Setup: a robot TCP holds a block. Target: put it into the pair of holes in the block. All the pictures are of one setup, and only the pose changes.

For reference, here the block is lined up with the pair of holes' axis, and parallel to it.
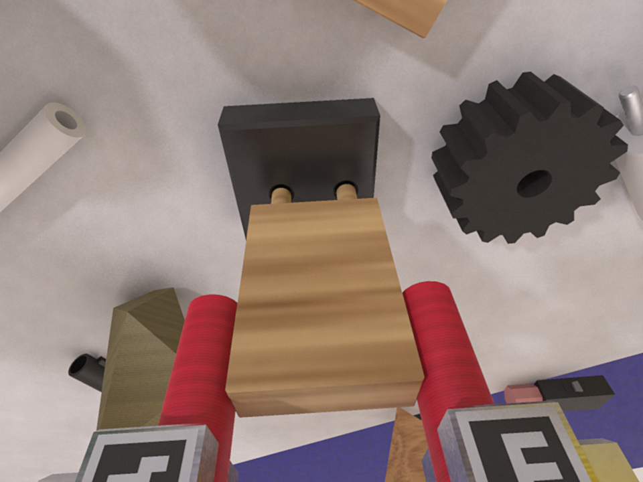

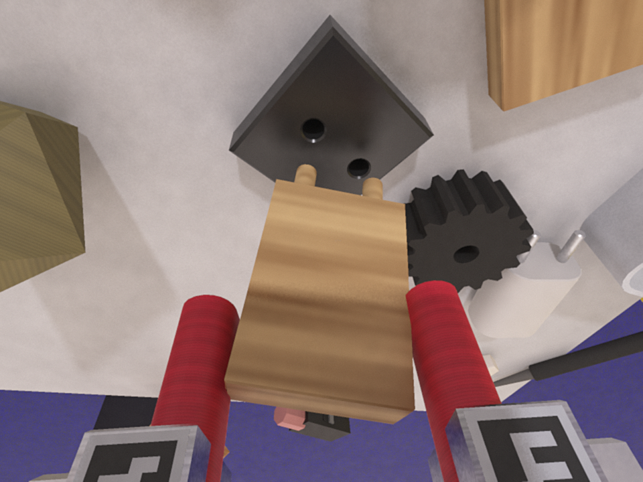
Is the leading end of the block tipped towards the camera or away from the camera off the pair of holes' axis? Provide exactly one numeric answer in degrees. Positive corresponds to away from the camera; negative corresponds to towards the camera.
-6
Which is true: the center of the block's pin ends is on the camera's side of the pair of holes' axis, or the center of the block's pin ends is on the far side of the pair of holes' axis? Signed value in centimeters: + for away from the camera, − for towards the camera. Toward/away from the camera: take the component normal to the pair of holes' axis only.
0.33
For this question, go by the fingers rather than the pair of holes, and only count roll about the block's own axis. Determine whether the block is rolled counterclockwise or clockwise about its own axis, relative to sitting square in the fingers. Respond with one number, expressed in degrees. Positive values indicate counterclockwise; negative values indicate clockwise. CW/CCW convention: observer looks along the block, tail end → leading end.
-11
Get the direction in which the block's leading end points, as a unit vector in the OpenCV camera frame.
[0.10, -0.79, 0.61]
